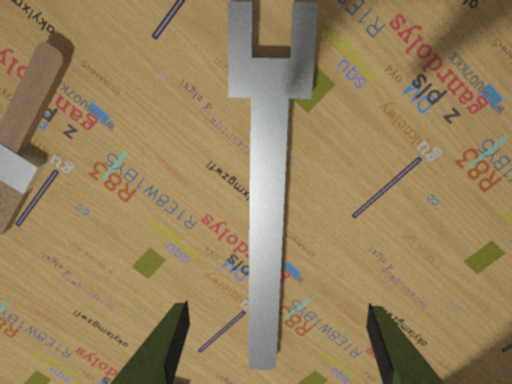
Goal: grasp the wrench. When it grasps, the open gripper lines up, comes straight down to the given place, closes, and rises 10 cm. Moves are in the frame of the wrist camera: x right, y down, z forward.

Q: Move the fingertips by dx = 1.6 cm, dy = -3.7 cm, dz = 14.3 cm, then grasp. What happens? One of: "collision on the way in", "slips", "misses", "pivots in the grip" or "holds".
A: holds
